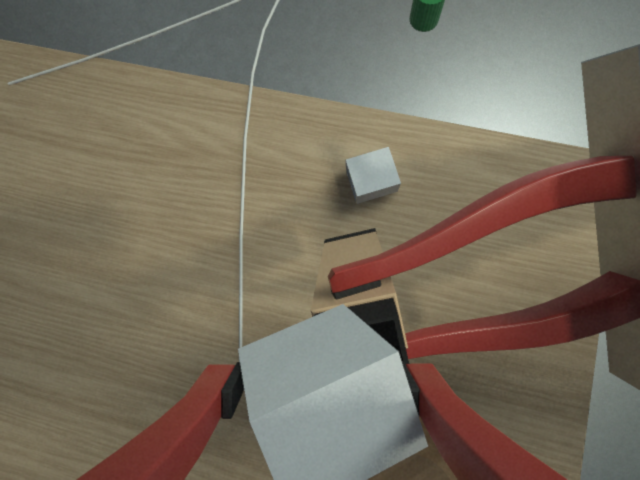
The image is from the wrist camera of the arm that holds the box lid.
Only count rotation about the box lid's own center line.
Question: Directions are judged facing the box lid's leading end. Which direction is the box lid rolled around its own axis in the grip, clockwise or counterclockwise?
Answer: clockwise
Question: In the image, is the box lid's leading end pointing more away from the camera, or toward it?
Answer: away
